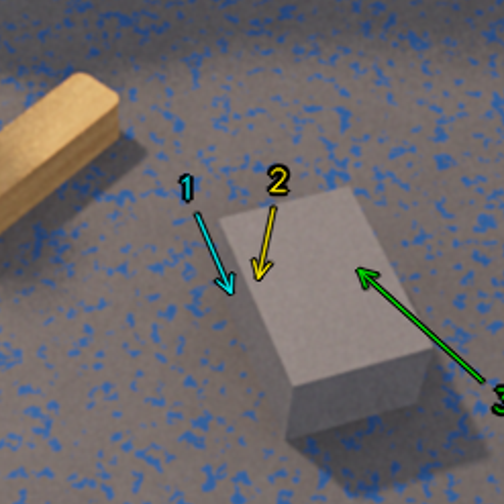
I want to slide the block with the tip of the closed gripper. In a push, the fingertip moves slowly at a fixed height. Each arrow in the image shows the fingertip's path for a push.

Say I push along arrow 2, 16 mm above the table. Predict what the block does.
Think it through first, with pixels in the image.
The push goes from [273, 208] to [258, 277].
In the image, it goes mostly down.
The center of mass is at [317, 311]. Projected to the push's height, it's at [316, 315].
The push's line passes left of the center of mass.
Pushing down, left of the center of mass, turns it counterclockwise.
Answer: It slides, and turns counterclockwise by about 15° (seen from above).
